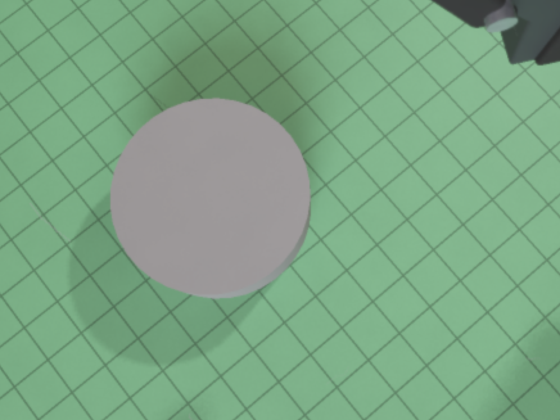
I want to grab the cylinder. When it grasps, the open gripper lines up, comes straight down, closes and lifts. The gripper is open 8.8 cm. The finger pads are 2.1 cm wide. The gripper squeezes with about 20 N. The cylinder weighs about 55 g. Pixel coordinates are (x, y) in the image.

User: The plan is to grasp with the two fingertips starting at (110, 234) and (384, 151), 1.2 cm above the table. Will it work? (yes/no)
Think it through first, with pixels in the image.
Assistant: Way in: clear.
The fingers overlap it by 1.0 cm from their tips.
Width at the pads: 5.8 cm
Once gripped, the pads press on it head-on.
Weight: about 55 g
Center of mass: (215, 200), 0.1 cm horizontally from the middle of where it's gripped
The pads can hold that.
Answer: yes
